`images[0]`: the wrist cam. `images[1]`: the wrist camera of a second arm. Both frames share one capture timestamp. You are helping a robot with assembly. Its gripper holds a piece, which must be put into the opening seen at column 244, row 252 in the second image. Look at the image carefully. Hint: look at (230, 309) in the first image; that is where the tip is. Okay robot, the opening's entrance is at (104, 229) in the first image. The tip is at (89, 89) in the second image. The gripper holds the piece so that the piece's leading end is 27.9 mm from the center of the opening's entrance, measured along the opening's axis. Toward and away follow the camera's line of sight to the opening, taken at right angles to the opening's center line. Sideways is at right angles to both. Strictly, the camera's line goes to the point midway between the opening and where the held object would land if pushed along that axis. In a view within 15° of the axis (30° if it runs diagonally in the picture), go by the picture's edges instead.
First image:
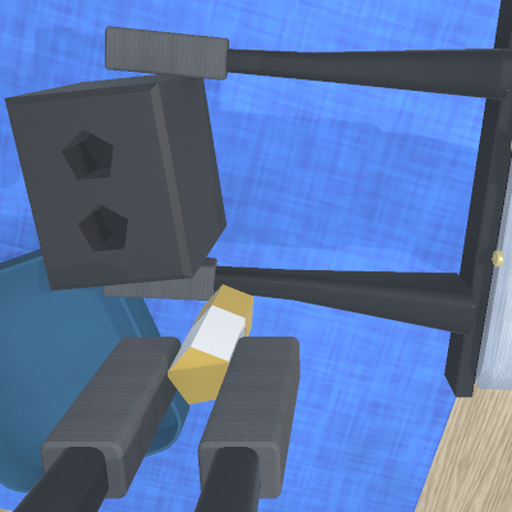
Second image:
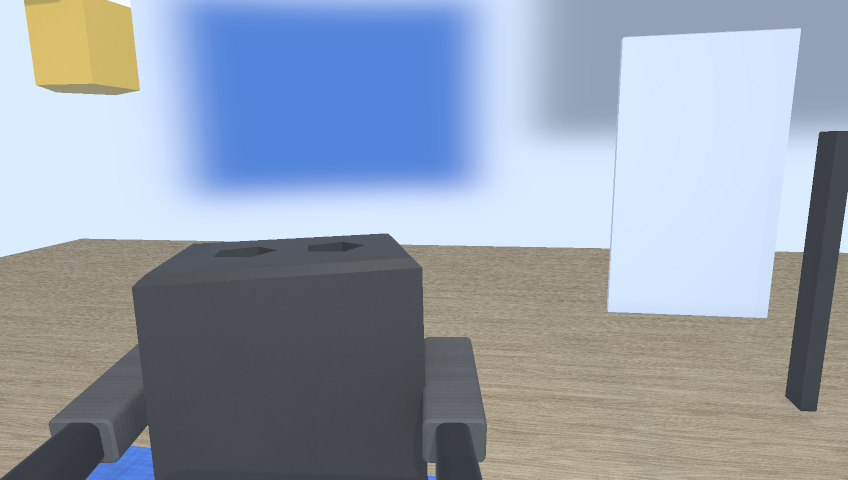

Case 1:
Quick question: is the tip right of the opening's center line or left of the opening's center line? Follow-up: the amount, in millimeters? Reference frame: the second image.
19.7 mm left

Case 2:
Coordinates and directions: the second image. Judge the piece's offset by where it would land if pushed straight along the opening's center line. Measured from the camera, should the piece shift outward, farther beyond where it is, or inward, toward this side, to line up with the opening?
Outward

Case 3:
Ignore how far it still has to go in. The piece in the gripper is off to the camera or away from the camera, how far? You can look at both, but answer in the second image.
To the camera, 31.0 mm.
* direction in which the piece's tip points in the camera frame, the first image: [0.01, -0.27, 0.96]

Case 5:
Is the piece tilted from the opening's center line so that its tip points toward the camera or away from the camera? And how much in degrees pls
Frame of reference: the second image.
0.0°
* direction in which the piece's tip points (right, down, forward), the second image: [0.03, 0.99, 0.16]
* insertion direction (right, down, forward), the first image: [0.01, -0.27, 0.96]
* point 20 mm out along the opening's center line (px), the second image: (236, 154)
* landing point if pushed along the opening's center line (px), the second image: (116, 301)
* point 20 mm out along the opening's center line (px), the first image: (69, 257)
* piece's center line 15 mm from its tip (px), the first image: (214, 343)

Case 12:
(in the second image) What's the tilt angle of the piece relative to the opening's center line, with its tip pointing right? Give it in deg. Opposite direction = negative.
0.0
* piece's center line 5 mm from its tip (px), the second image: (84, 48)

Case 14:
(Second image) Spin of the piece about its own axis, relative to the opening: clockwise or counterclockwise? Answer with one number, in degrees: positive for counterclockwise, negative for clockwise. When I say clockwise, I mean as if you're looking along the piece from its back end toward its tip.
7.0

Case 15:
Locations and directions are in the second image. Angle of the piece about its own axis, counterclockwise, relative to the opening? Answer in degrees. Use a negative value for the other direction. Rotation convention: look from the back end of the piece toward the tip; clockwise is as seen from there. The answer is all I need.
7.0
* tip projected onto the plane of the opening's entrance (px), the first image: (251, 262)

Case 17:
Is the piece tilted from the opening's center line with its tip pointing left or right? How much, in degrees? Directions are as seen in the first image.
0.0°

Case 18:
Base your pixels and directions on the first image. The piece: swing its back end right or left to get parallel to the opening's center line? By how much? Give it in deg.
0.0°
